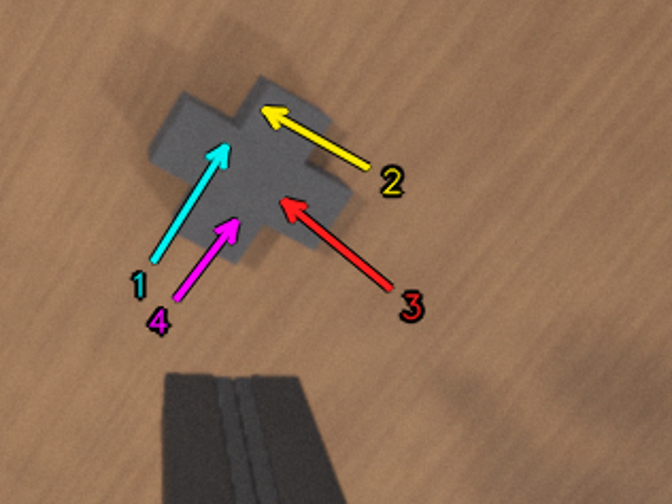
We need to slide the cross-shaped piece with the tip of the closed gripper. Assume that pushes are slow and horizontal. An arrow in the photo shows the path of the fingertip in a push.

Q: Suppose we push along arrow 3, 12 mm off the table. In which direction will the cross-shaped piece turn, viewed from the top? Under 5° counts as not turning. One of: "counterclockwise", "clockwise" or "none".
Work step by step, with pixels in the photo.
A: The push goes from (389, 287) to (285, 202).
In the photo, it goes mostly left.
The center of mass is at (248, 170).
The push's line passes through the center of mass.
Pushing left, through the center of mass, slides it with almost no turn.
Answer: none
